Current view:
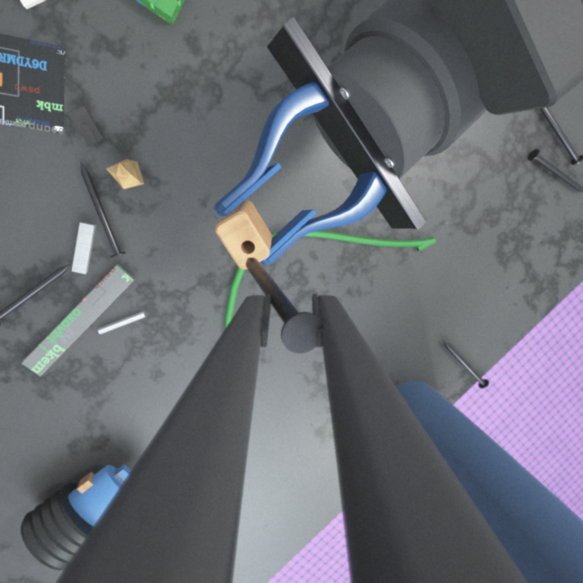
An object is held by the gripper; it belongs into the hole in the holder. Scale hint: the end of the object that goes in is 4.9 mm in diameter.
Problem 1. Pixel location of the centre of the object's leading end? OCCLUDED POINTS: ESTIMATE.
[248, 258]
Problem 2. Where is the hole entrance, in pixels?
[248, 247]
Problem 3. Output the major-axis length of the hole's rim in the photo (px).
14 px
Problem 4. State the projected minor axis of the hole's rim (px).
14 px
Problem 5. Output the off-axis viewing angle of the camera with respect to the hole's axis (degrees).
17 deg
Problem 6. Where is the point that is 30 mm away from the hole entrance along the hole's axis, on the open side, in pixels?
[239, 273]
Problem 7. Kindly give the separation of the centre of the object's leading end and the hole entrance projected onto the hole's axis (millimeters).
1.9 mm
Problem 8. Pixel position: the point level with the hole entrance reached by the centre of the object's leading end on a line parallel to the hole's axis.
[248, 257]
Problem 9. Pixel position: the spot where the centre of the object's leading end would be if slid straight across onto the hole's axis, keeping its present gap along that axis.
[247, 248]
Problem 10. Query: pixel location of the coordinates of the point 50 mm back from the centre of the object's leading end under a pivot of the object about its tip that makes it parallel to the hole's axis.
[231, 312]
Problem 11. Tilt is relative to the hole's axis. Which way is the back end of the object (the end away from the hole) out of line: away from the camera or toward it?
Toward it
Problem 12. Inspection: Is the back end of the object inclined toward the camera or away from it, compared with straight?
The back end is inclined 6° toward the camera.
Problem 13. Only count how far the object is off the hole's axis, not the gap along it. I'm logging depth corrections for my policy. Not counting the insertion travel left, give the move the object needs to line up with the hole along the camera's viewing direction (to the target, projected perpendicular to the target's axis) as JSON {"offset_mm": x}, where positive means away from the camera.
{"offset_mm": -3.6}
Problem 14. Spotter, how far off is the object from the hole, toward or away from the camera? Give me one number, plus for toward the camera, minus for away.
-3.6 mm
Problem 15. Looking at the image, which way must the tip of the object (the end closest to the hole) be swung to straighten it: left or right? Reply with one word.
right
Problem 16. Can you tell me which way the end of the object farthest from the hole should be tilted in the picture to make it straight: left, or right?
Left
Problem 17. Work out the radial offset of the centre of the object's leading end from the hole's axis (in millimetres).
3.9 mm
